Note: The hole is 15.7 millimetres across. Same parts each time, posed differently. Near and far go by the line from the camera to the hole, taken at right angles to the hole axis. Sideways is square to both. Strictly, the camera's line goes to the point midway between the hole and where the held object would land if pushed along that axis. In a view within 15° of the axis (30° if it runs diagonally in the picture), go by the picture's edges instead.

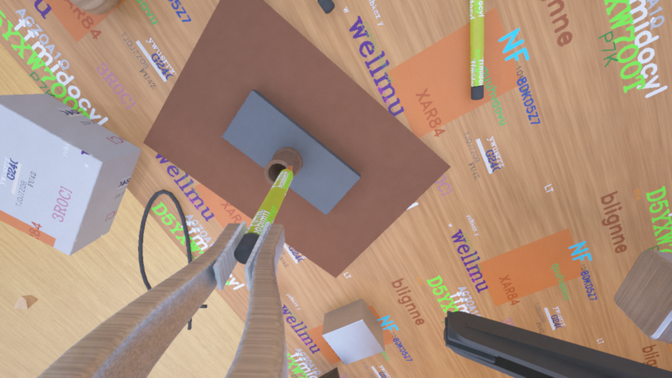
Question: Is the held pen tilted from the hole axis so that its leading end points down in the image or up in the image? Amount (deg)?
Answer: 3 degrees up
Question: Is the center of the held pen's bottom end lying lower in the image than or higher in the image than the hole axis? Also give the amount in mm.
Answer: 7 mm higher
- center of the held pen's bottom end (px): (291, 165)
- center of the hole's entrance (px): (278, 173)
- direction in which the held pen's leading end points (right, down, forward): [0.03, -0.41, 0.91]
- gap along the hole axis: 0 mm

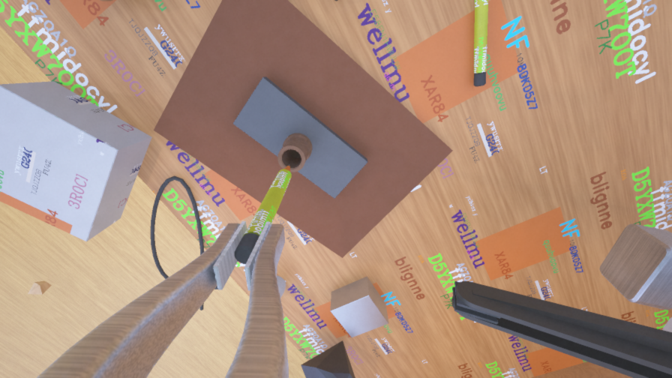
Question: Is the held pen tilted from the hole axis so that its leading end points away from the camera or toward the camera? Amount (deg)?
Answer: 1 degree away
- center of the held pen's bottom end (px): (289, 165)
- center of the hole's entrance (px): (291, 159)
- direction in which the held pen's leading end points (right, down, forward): [0.01, -0.41, 0.91]
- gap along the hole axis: 14 mm

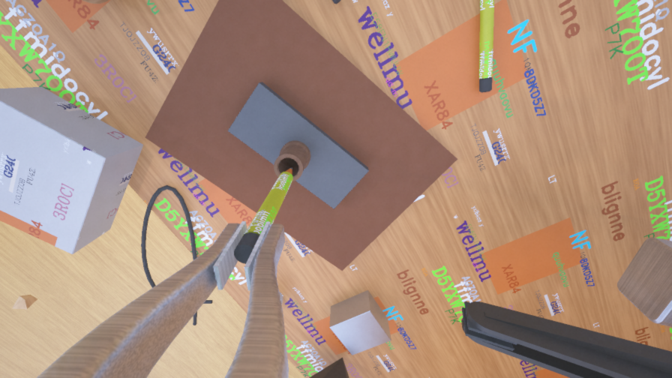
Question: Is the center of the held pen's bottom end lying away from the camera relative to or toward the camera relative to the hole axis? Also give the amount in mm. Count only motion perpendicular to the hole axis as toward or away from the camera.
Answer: 1 mm toward
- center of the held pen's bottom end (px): (291, 168)
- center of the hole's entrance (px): (288, 168)
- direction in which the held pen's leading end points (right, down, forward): [0.02, -0.39, 0.92]
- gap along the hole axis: 0 mm

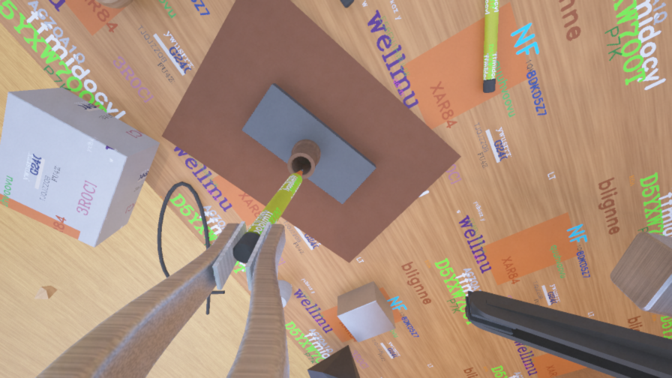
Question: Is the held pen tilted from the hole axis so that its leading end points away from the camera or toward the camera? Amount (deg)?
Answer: 0 degrees
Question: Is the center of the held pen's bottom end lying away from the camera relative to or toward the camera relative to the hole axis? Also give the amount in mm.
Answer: 2 mm toward
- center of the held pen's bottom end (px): (302, 170)
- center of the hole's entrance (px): (301, 166)
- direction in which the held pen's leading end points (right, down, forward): [0.10, -0.37, 0.92]
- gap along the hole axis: 12 mm

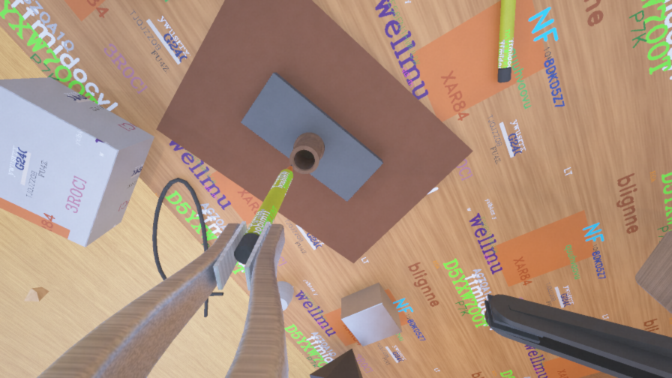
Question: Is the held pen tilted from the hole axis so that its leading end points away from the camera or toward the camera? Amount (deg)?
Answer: 0 degrees
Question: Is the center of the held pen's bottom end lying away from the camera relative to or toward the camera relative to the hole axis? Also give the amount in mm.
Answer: 8 mm away
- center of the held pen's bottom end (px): (291, 165)
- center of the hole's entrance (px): (304, 160)
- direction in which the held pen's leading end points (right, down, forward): [0.03, -0.41, 0.91]
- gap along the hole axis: 0 mm

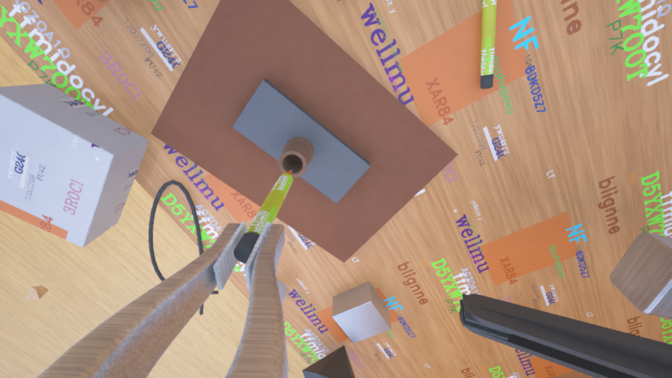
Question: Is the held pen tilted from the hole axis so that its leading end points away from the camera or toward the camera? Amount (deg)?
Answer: 3 degrees away
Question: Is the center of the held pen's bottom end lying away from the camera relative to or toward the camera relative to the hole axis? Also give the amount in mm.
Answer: 2 mm away
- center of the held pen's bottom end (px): (291, 169)
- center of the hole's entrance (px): (292, 164)
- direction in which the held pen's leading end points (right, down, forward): [0.02, -0.37, 0.93]
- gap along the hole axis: 6 mm

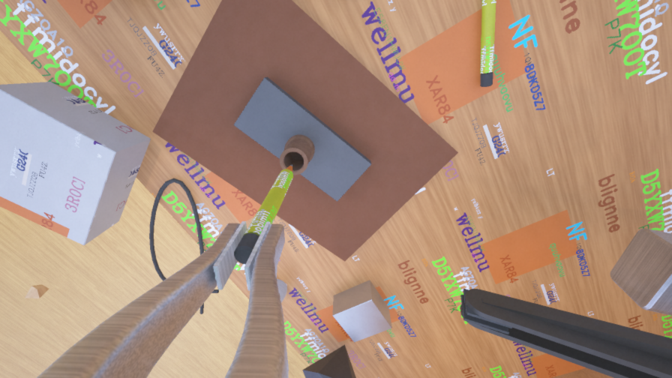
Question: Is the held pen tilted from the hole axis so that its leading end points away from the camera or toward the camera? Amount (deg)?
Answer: 0 degrees
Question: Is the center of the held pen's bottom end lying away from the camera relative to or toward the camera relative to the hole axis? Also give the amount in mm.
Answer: 0 mm
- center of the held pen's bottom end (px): (291, 165)
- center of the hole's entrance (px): (293, 161)
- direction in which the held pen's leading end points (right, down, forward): [0.03, -0.41, 0.91]
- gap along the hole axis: 8 mm

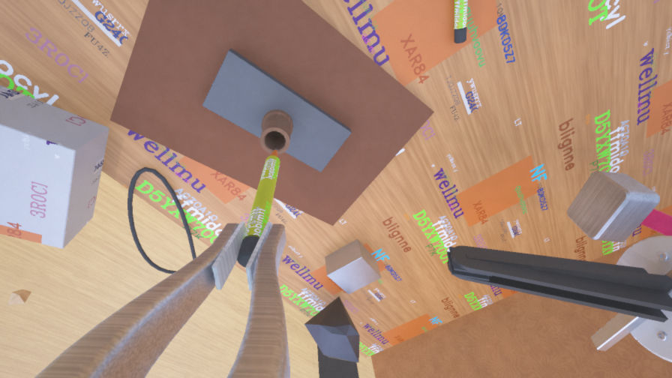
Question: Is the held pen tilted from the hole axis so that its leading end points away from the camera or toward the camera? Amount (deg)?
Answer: 1 degree away
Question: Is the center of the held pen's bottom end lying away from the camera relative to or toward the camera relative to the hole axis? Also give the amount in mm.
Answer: 1 mm away
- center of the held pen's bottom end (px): (276, 148)
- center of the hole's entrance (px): (275, 141)
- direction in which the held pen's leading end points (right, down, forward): [-0.08, -0.54, 0.84]
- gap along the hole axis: 11 mm
